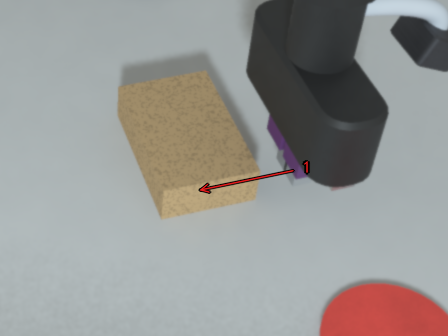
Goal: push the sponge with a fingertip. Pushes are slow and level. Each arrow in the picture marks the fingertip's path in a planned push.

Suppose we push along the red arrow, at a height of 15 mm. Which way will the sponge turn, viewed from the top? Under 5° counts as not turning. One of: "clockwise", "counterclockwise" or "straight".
clockwise
